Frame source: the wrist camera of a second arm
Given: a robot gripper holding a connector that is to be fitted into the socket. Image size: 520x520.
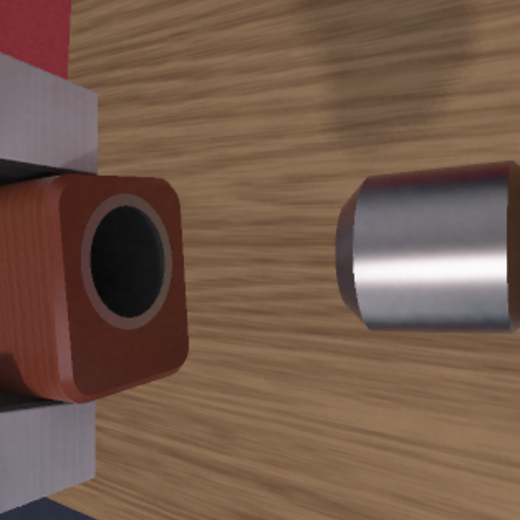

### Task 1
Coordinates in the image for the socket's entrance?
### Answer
x=129, y=262
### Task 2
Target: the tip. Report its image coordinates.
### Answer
x=350, y=255
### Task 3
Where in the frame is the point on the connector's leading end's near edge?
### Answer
x=335, y=256
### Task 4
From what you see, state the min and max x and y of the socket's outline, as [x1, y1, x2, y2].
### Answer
[89, 206, 164, 317]
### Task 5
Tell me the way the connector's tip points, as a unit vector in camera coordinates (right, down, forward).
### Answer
[-0.84, 0.00, 0.54]
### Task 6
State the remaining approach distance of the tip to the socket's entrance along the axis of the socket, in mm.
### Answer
29 mm
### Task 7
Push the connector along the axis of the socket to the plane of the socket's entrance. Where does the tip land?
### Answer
x=105, y=264
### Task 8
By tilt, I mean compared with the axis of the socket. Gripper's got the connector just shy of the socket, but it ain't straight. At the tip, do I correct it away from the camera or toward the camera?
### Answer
Away
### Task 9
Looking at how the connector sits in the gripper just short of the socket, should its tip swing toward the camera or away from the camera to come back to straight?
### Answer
Its tip should swing 8° away from the camera.
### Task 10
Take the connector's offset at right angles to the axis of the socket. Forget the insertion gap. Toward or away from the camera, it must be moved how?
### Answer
Away from the camera
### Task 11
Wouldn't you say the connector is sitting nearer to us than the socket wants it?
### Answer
Yes
